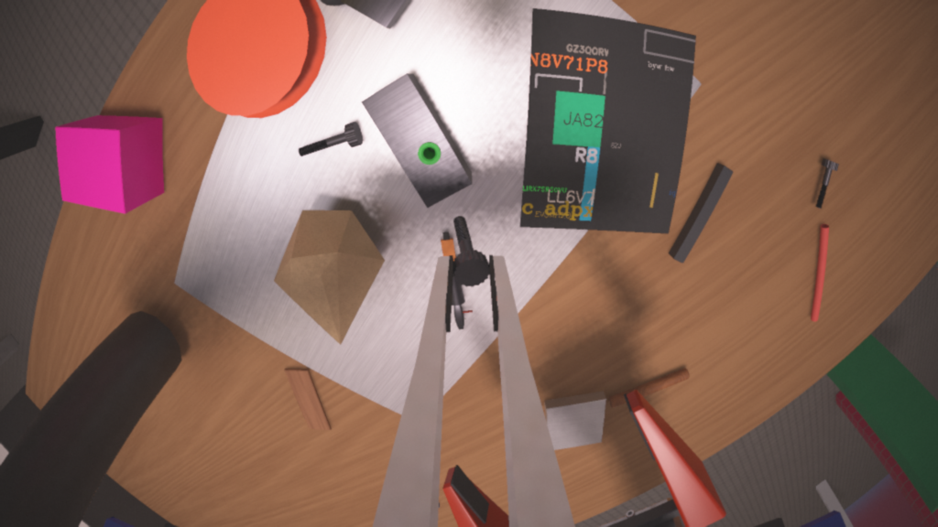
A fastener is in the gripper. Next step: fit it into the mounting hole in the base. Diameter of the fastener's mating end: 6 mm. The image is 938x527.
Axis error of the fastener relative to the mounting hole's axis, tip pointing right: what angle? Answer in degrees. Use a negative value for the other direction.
-9
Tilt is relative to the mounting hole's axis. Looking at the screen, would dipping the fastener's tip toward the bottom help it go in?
Yes
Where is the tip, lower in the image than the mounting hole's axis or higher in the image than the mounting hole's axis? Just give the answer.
Lower
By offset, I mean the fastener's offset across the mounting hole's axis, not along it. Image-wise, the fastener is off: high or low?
Low
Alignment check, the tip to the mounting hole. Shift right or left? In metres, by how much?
Left, 0.0160 m
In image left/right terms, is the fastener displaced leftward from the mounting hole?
No
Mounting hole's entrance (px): x=429, y=153
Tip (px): x=459, y=220
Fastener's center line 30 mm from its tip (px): x=469, y=260
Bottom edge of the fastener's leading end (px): x=459, y=226
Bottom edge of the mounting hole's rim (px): x=429, y=159
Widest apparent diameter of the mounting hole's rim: 13 px
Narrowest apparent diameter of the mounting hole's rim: 12 px
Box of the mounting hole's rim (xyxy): [422, 147, 435, 159]
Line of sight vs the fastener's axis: 33°
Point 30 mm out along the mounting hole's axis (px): x=423, y=166
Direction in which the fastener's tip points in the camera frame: [-0.14, -0.61, 0.78]
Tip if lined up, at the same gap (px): x=423, y=165
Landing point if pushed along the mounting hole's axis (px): x=460, y=202
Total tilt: 15°
